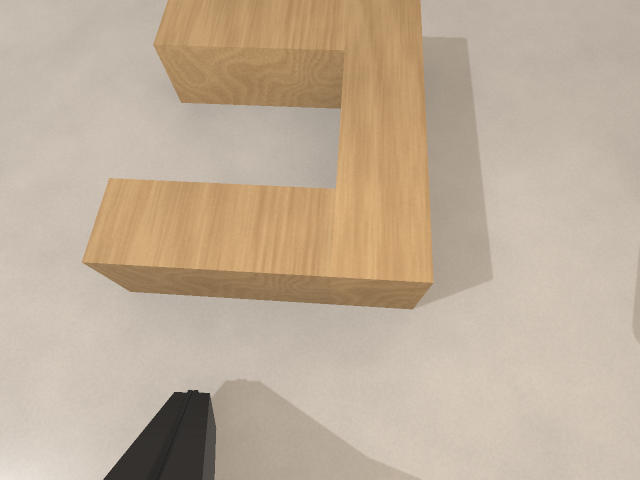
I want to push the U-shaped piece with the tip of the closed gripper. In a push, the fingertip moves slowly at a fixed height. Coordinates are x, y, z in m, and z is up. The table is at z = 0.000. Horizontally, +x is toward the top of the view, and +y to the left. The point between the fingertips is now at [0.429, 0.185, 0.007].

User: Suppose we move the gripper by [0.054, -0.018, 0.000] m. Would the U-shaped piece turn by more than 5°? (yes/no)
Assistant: no

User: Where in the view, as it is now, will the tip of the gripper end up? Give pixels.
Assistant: [272, 227]

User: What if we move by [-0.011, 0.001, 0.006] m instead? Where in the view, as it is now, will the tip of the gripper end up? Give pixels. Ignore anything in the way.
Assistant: [181, 455]

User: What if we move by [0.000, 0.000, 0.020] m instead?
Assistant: [169, 405]
